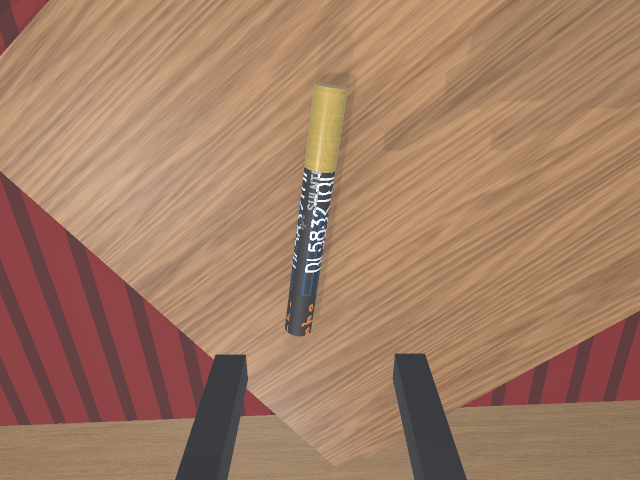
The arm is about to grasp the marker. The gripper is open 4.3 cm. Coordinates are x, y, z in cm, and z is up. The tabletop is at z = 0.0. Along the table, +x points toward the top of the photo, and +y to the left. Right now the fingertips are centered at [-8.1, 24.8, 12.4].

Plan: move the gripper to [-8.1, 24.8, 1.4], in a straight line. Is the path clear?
Yes.

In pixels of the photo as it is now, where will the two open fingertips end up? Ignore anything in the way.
[278, 221] and [360, 220]
